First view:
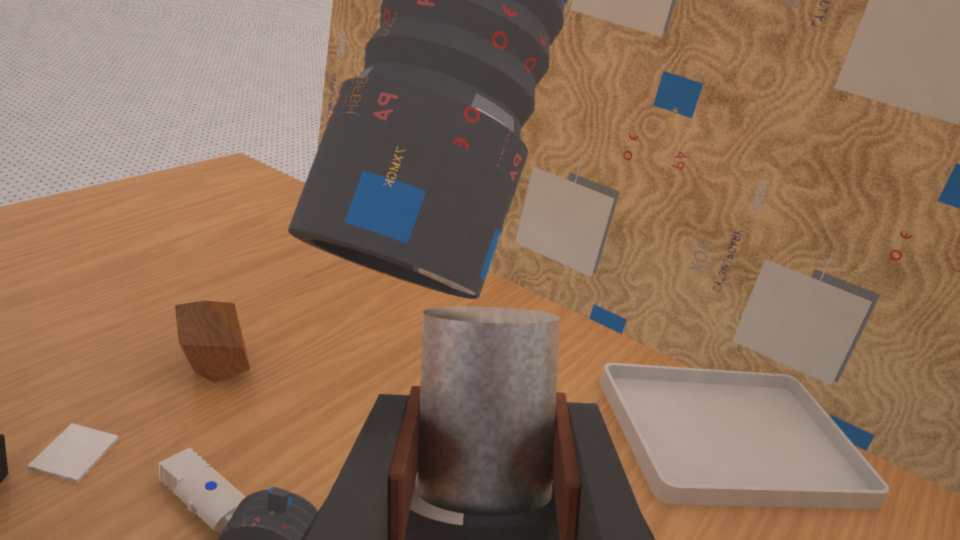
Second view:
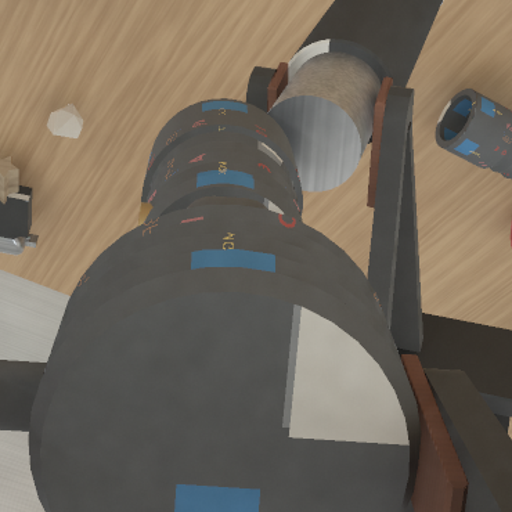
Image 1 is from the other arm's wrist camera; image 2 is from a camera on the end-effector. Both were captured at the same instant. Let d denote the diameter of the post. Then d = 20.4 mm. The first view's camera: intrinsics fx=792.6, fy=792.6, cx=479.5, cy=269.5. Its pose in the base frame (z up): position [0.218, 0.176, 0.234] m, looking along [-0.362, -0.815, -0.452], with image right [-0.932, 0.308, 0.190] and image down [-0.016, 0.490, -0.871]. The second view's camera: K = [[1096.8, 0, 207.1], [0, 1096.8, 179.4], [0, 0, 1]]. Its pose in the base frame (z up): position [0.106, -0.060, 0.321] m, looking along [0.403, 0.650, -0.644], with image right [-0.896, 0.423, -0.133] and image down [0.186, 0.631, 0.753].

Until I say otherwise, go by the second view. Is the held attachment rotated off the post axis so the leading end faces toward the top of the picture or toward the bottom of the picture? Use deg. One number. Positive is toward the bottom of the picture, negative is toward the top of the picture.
10
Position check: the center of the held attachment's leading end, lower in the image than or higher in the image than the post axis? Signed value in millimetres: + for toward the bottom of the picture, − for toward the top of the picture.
5
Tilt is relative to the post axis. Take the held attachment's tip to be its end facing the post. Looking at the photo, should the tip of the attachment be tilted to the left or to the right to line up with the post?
To the right.
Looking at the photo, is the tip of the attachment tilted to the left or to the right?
To the left.
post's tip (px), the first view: (491, 314)
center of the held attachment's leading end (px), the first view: (383, 266)
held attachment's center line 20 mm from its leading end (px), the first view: (430, 137)
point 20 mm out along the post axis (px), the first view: (497, 179)
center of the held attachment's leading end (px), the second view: (221, 169)
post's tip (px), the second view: (309, 144)
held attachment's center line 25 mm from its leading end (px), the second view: (222, 208)
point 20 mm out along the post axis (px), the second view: (284, 187)
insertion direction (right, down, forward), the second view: [0.30, -0.41, 0.86]
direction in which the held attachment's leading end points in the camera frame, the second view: [0.01, -0.28, 0.96]
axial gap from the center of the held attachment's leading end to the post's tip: 7 mm
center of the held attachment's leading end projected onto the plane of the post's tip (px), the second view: (231, 155)
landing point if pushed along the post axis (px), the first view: (382, 314)
